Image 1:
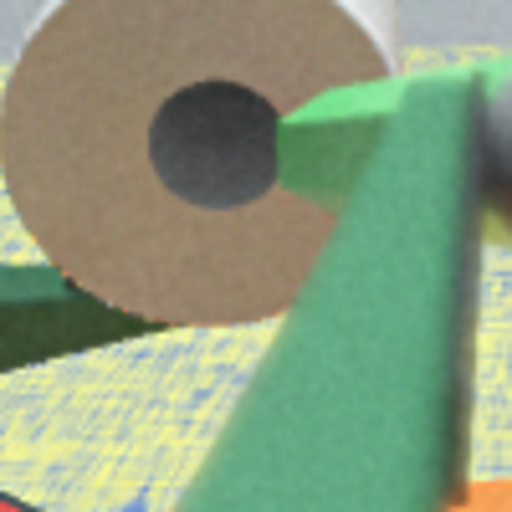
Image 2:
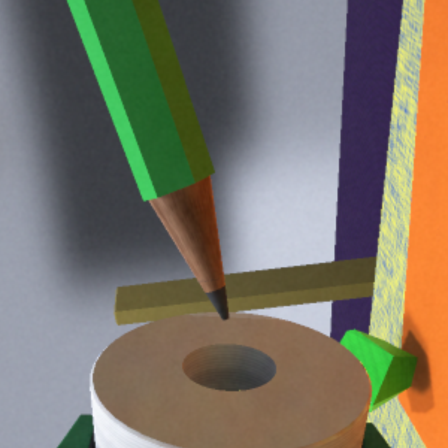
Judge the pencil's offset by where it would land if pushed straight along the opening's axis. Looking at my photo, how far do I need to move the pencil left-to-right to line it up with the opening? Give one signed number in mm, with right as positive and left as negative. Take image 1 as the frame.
-7.7 mm
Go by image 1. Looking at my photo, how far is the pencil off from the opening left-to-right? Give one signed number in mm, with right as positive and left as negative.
+7.7 mm
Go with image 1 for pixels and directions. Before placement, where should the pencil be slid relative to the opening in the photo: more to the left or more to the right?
It should be slid more to the left.
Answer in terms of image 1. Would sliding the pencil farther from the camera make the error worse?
No
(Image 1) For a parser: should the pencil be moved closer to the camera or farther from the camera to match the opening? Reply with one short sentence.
It should be moved farther from the camera.
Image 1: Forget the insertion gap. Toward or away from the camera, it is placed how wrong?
Too much toward the camera
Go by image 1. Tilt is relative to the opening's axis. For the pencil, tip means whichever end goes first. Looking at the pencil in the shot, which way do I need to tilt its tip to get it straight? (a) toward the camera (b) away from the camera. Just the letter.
a
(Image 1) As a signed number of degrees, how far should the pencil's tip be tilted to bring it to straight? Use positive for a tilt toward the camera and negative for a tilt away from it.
+22.5°
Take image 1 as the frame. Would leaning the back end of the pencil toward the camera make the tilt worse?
Yes
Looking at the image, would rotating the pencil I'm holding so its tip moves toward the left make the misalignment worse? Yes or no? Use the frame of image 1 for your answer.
Yes
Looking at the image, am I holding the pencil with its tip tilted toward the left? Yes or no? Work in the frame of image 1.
Yes
